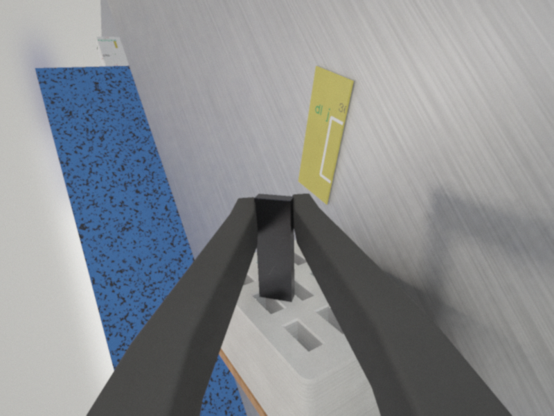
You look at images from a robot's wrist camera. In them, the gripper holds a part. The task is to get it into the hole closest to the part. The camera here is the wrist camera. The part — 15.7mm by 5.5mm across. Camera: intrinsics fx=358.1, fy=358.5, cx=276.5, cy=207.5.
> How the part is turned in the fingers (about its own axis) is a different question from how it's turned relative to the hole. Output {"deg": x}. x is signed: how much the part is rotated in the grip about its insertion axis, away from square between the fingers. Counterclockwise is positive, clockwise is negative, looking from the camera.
{"deg": -19}
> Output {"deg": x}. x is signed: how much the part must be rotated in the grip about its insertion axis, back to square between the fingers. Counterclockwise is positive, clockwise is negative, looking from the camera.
{"deg": 19}
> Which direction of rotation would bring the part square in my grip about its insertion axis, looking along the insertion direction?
Counterclockwise
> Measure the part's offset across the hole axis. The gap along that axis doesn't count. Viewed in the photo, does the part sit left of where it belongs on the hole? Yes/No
No
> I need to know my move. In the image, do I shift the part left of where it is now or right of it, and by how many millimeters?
Left of it, 4 mm
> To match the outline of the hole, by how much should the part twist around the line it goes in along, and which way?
Clockwise, 41°.
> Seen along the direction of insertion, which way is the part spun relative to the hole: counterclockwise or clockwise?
It's spun counterclockwise.
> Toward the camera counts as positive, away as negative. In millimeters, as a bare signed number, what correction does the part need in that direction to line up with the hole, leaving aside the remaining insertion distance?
3
